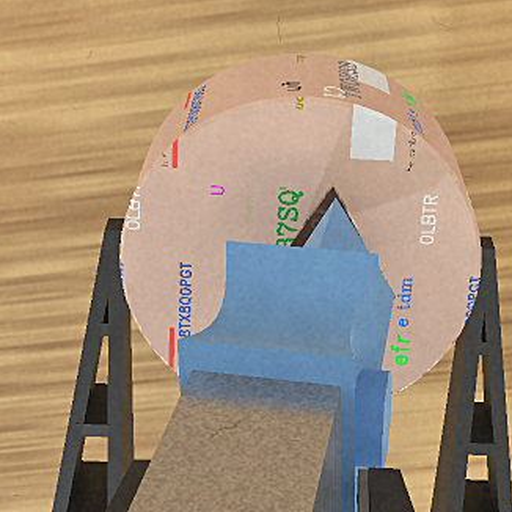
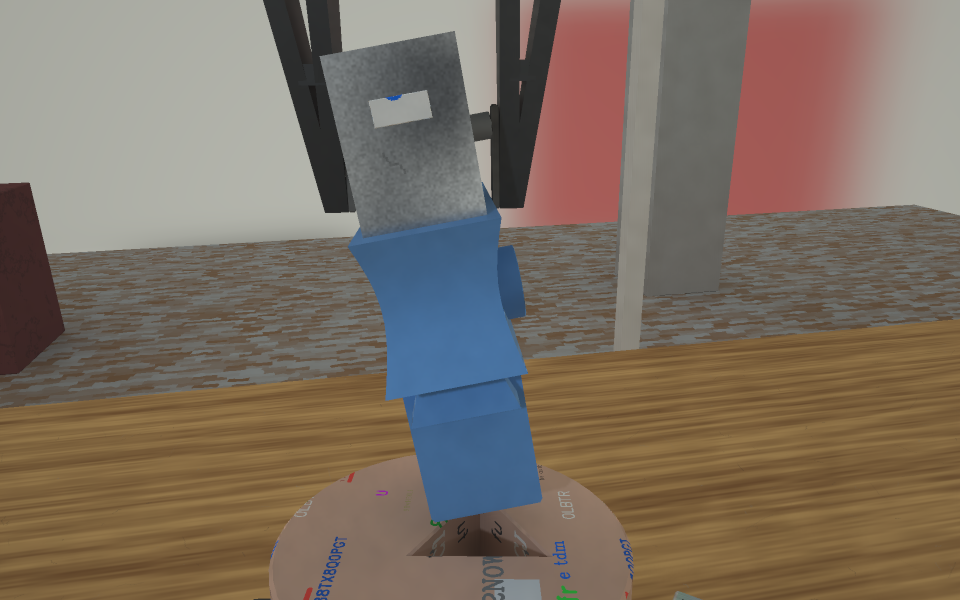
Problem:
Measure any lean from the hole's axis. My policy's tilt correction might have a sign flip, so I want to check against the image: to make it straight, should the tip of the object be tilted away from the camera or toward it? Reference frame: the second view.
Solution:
The tip should be tilted toward the camera.
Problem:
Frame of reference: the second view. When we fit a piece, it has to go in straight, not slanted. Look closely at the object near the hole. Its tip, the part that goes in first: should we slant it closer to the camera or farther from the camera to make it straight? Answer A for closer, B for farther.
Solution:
A
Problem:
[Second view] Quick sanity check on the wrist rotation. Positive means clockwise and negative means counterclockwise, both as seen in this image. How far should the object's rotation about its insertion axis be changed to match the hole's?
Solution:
4°
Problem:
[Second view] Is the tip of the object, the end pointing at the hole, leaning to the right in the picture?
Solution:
Yes
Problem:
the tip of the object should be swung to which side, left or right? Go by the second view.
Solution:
left
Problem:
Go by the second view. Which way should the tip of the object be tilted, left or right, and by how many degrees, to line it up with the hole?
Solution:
Left, 10 degrees
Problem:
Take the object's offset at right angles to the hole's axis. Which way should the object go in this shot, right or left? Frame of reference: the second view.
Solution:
It should go left.
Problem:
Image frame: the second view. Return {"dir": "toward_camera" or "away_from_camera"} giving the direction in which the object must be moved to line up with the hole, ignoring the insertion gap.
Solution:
{"dir": "toward_camera"}
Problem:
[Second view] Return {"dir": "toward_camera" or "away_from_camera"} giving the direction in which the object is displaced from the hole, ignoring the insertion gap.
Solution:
{"dir": "away_from_camera"}
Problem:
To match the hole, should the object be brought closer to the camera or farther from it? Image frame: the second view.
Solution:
Closer
